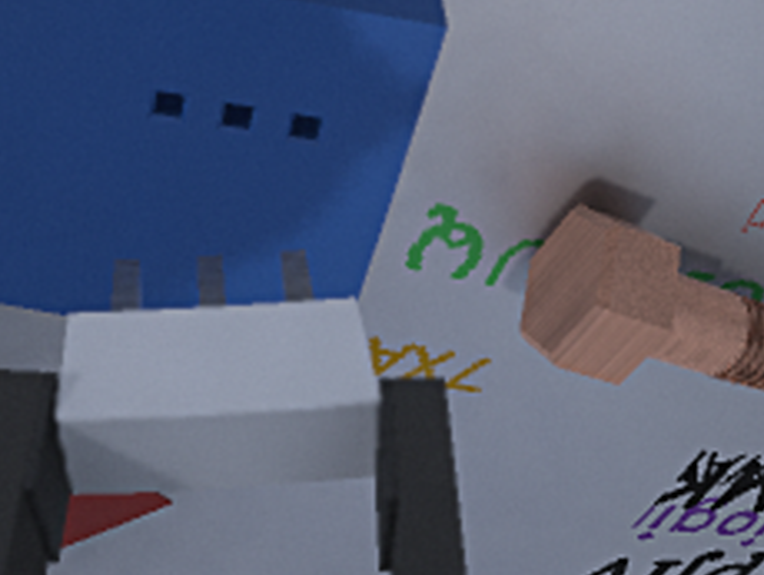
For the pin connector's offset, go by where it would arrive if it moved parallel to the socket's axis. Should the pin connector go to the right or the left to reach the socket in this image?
The right
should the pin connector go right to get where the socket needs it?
yes
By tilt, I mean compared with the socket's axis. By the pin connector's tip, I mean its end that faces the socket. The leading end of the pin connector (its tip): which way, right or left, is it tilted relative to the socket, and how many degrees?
Left, 5°
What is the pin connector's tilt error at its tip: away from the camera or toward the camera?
The tip is off by 11° away from the camera.
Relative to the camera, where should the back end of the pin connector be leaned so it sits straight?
Away from the camera
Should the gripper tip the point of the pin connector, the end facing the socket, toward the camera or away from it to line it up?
Toward the camera
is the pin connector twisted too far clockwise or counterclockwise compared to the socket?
counterclockwise
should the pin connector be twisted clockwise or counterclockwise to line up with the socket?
clockwise
